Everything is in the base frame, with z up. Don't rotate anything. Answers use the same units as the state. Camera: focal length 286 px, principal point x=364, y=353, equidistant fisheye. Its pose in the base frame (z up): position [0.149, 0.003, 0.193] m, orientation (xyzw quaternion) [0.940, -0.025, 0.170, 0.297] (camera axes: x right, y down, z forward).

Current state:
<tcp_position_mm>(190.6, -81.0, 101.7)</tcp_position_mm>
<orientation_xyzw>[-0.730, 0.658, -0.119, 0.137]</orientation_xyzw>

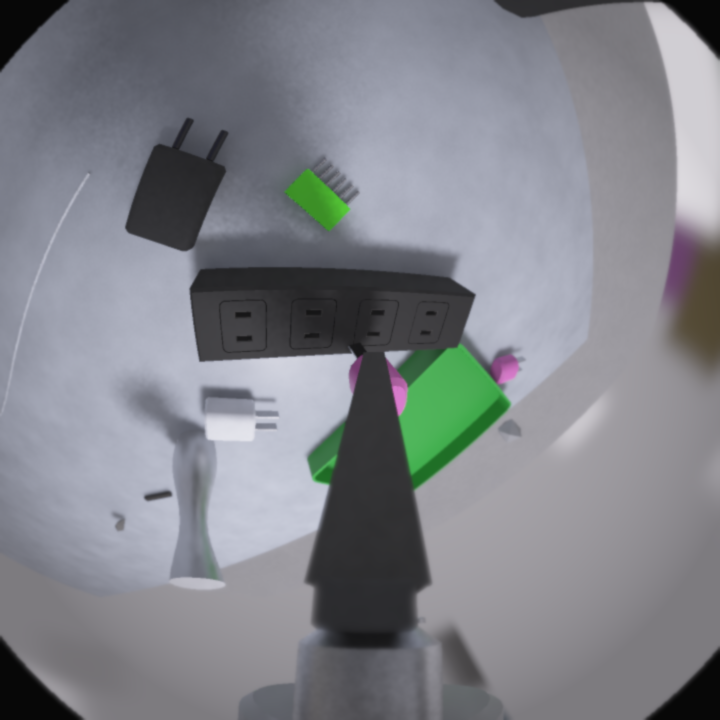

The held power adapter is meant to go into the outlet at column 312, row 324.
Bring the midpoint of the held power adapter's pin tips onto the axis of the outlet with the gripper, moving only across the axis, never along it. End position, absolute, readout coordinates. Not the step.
(170.8, -64.9, 101.7)
